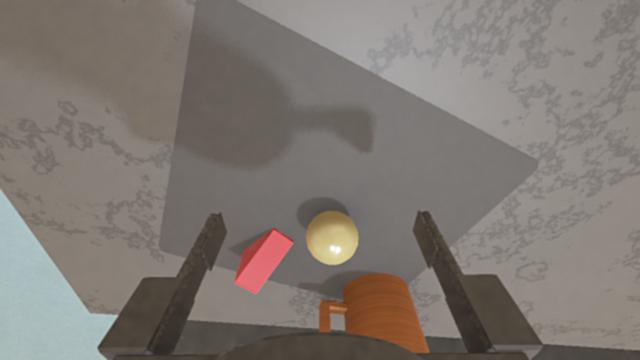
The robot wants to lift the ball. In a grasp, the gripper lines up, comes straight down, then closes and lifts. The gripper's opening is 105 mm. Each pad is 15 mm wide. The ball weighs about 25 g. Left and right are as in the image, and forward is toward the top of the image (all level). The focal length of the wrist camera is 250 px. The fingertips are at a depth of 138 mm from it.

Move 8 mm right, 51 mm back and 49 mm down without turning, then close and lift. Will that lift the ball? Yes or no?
Yes

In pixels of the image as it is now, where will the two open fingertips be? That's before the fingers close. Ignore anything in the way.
(265, 225) and (392, 224)

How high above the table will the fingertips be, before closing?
17 mm
